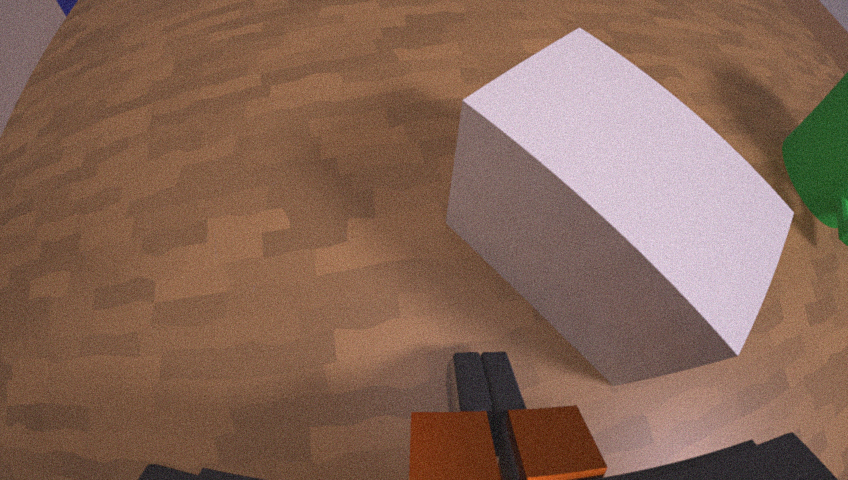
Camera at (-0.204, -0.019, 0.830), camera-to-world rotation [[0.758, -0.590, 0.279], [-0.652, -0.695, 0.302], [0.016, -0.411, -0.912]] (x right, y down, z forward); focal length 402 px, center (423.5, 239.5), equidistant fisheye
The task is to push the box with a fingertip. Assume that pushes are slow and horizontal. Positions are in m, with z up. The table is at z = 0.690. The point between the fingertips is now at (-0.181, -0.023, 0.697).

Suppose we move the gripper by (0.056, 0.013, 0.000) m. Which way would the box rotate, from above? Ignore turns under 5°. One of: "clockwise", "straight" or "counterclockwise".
clockwise
